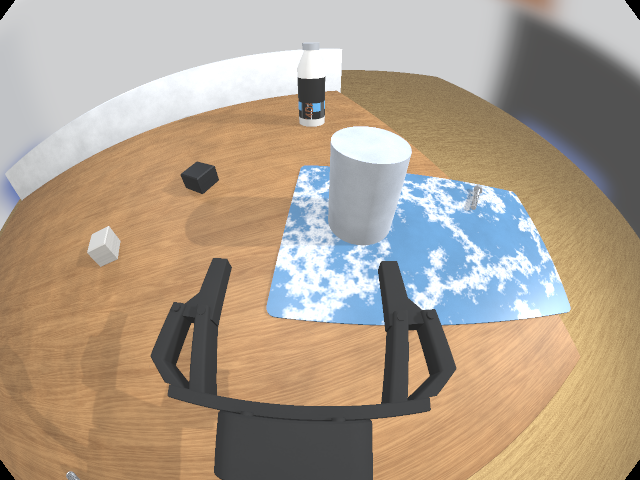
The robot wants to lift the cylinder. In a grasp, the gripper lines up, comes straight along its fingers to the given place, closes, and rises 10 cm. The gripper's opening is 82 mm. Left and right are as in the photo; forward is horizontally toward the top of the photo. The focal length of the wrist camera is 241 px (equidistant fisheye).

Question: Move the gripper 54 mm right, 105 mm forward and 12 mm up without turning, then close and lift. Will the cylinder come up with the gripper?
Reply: Yes.
